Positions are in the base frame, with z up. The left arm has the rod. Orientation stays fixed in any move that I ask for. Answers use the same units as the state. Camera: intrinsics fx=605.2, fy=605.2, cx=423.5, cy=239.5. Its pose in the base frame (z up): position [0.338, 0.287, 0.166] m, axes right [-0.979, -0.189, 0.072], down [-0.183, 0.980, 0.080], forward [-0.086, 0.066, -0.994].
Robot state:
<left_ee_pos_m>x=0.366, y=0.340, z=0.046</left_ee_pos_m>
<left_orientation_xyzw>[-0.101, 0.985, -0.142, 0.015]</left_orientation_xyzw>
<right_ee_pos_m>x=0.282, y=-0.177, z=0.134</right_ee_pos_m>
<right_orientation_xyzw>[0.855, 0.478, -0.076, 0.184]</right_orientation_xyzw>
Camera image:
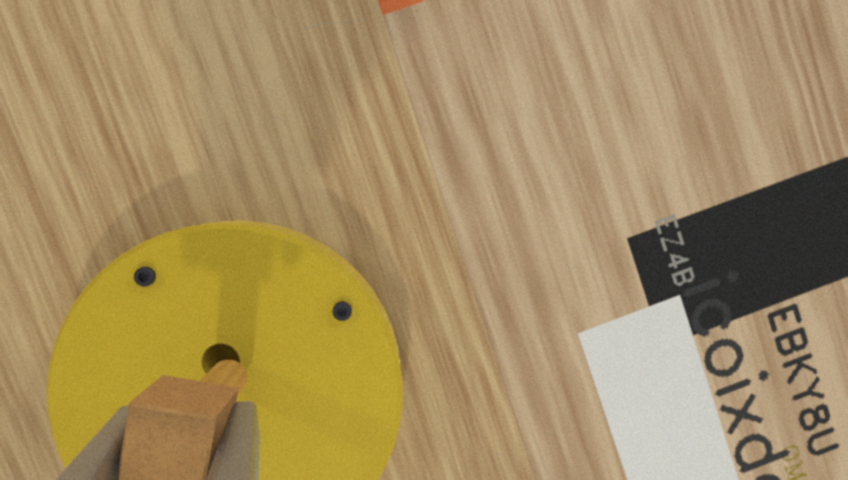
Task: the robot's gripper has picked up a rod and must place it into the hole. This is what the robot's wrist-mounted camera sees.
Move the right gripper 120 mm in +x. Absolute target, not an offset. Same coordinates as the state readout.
x=0.402, y=-0.177, z=0.134
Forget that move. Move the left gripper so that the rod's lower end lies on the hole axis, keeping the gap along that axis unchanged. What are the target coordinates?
x=0.369, y=0.338, z=0.046
